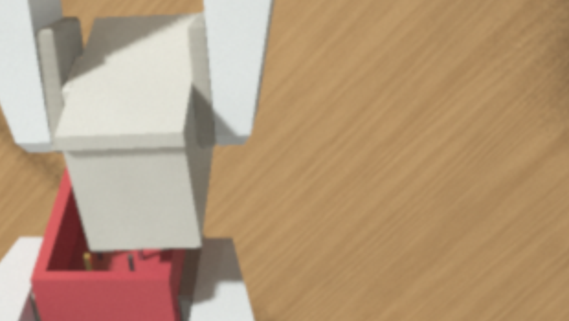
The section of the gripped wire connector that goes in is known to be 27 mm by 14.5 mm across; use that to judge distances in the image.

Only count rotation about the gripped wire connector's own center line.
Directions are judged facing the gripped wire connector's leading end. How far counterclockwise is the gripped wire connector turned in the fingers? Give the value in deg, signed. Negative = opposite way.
0
